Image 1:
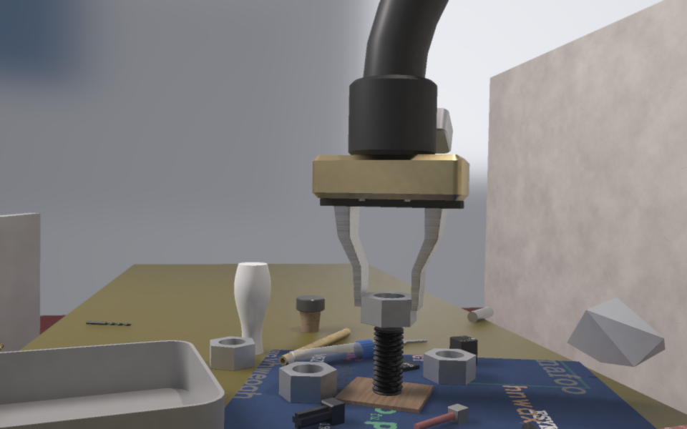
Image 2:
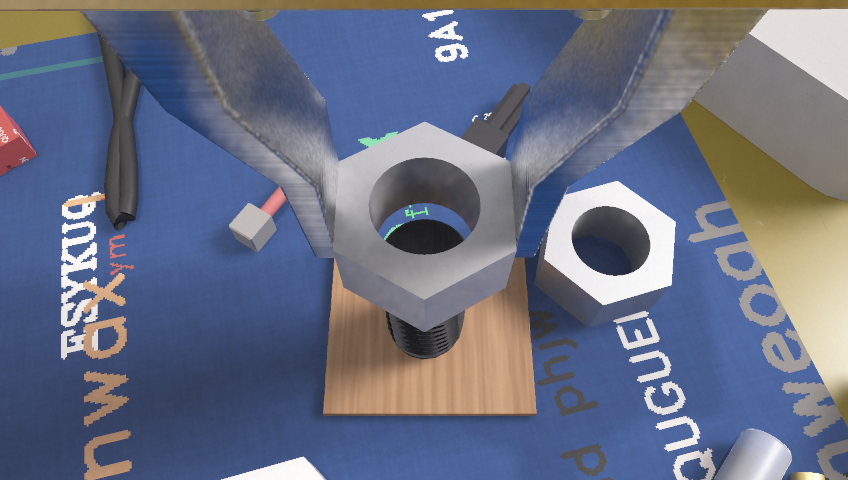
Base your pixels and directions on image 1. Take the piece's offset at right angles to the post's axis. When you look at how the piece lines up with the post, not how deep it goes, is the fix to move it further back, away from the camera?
Yes
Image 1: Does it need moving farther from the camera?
Yes.
